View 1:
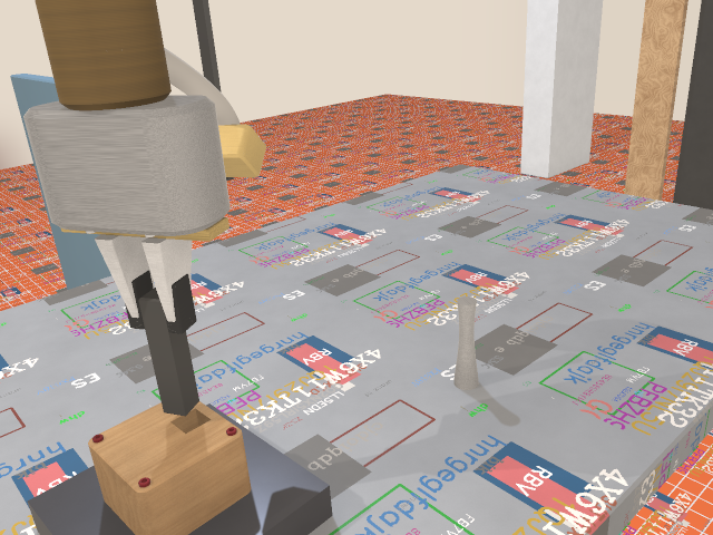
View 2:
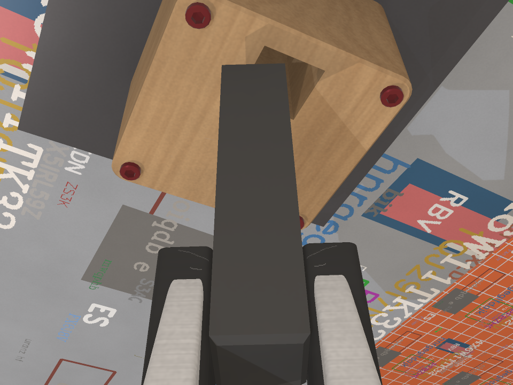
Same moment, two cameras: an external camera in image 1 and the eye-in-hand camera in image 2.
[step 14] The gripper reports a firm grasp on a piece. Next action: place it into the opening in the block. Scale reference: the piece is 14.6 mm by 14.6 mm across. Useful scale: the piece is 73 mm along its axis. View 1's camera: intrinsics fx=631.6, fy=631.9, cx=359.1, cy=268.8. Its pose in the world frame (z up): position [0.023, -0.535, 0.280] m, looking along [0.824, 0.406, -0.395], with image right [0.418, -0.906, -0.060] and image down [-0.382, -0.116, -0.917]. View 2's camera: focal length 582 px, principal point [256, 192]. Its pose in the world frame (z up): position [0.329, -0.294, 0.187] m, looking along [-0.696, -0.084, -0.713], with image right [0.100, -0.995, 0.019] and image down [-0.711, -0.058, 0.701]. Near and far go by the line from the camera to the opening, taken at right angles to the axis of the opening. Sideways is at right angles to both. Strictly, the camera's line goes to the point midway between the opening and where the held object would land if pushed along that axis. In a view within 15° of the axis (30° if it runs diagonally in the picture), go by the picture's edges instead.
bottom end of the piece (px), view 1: [182, 408]
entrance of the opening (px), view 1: [190, 420]
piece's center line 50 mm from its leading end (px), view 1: [166, 332]
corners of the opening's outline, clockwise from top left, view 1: [170, 421], [195, 408], [211, 419], [185, 433]
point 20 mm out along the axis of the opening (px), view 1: [184, 391]
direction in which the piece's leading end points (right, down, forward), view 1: [0.06, 0.92, 0.40]
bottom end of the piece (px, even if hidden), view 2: [254, 88]
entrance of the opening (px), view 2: [279, 84]
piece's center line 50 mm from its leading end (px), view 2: [257, 247]
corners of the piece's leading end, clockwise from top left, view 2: [226, 66], [280, 64], [279, 108], [229, 109]
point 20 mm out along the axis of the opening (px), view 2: [284, 134]
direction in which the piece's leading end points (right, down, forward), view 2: [-0.02, -0.70, 0.71]
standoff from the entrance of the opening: 5.5 mm
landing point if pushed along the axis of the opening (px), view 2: [253, 75]
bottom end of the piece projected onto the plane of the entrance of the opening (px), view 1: [183, 416]
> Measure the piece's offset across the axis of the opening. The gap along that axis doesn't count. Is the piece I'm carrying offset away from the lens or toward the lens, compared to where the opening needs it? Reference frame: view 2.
It's offset toward the lens.
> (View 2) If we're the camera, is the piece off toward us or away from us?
toward us
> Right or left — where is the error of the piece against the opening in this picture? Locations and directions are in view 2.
Left
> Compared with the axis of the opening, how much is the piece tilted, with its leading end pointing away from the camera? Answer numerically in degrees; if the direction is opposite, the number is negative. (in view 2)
-0.1
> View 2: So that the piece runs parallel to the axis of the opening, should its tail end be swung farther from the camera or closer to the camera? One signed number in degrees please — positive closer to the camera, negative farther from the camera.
+0.1
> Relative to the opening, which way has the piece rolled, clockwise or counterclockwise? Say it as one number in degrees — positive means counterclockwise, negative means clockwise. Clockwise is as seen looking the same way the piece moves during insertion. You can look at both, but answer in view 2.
+26.5
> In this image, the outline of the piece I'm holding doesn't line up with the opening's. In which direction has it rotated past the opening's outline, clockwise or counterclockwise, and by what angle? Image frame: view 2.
Counterclockwise, 26.5°.
